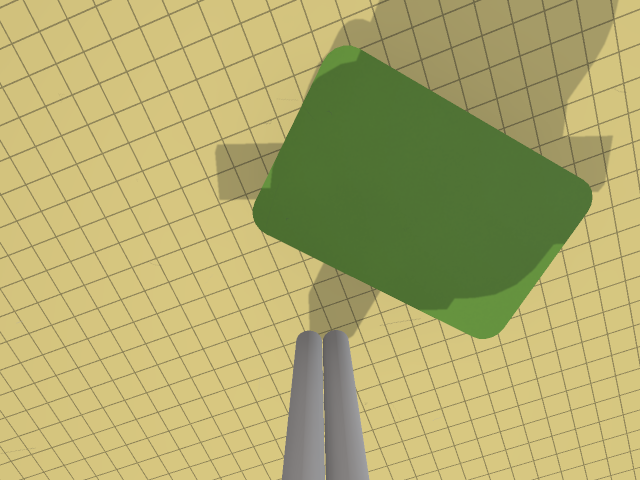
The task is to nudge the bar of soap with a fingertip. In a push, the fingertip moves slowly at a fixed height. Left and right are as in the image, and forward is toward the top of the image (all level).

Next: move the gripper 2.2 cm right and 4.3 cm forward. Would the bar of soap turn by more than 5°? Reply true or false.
false

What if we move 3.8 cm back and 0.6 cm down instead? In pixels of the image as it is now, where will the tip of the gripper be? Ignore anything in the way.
(322, 436)
